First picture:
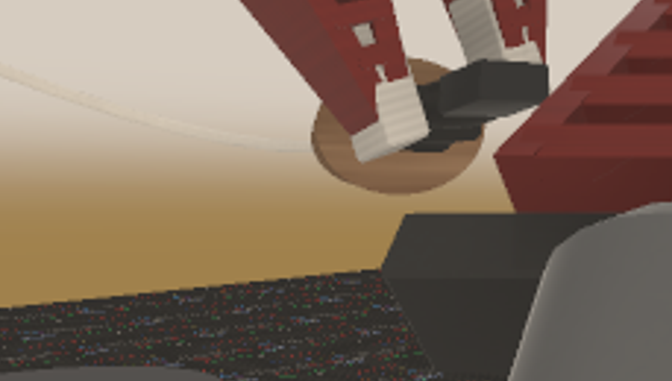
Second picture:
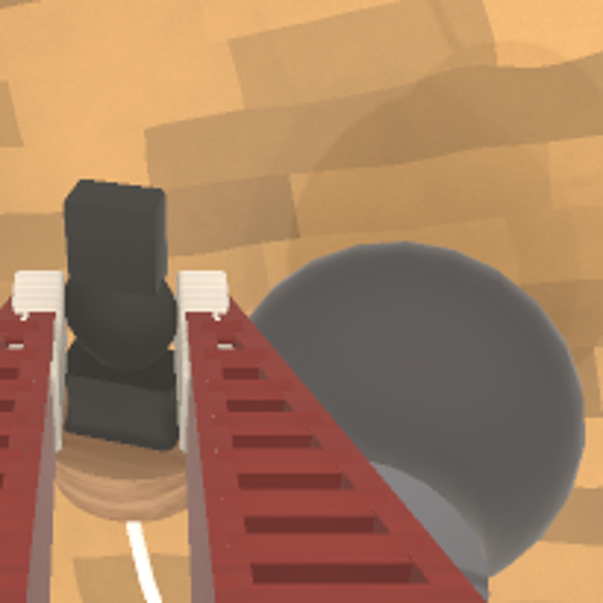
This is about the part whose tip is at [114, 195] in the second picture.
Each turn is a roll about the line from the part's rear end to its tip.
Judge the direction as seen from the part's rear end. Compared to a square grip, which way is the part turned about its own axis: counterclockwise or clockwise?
Counterclockwise
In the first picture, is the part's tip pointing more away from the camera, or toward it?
Toward
